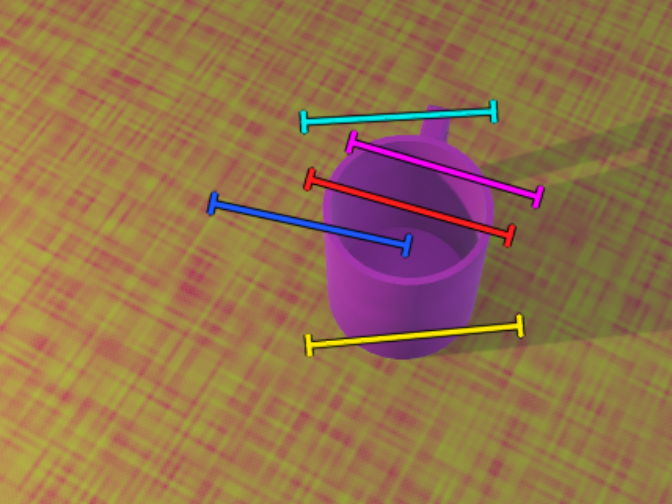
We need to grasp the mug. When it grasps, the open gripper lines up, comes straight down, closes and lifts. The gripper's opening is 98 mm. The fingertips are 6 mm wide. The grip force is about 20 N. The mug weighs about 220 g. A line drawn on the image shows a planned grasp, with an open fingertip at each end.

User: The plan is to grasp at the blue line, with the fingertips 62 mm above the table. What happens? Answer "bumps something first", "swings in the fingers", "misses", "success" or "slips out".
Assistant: success
